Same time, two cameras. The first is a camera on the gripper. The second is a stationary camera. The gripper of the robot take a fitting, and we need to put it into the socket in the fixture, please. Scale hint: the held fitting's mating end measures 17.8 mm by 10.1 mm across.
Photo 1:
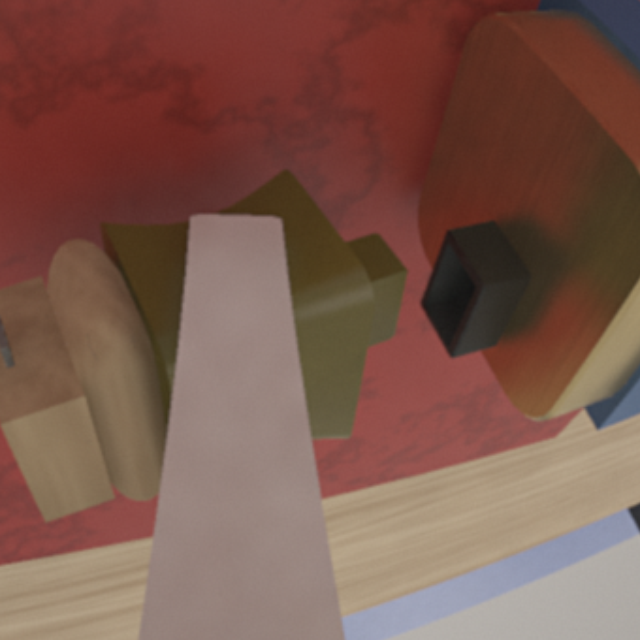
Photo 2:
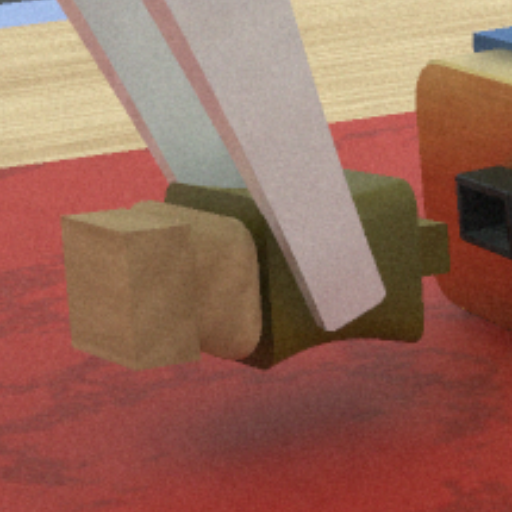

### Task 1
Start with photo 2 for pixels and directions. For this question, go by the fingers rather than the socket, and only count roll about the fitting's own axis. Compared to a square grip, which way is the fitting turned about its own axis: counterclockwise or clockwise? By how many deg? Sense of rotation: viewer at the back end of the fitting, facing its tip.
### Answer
counterclockwise, 4 degrees

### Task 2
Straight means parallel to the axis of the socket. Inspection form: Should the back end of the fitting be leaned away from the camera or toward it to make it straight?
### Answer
The back end should be leaned 3° away from the camera.

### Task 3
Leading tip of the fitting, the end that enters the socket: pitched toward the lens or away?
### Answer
Away

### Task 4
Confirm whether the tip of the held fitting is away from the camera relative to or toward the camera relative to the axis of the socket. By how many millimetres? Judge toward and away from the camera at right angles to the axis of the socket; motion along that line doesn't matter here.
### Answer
away, 3.8 mm

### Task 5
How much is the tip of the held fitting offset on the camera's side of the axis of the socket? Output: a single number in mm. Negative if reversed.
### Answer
-3.8

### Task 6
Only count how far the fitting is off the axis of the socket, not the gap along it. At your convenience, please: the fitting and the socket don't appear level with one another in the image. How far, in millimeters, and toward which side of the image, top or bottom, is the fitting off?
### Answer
Toward the bottom, 2.6 mm

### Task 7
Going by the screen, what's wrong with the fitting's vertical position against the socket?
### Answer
It's low

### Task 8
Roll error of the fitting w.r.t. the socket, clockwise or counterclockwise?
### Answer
counterclockwise

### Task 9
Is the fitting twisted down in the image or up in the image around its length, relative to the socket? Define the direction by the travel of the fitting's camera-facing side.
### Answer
up

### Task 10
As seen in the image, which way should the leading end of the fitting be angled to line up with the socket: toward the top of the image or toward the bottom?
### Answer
top

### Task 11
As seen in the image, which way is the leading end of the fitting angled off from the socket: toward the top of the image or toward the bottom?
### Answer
bottom
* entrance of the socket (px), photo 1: (449, 296)
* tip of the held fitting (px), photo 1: (387, 285)
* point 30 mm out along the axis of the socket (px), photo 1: (299, 334)
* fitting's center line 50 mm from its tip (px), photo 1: (118, 377)
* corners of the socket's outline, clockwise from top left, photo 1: (448, 242), (476, 287), (449, 347), (424, 305)
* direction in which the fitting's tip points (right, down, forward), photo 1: [0.92, -0.31, 0.23]
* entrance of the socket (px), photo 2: (483, 217)
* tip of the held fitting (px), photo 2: (427, 242)
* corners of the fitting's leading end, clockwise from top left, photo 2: (404, 215), (447, 223), (450, 270), (407, 261)
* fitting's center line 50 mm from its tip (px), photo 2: (196, 277)
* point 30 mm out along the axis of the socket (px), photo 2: (351, 246)
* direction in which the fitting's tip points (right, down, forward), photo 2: [0.77, -0.14, 0.62]
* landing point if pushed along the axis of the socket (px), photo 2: (477, 231)
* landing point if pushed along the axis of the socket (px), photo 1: (443, 272)
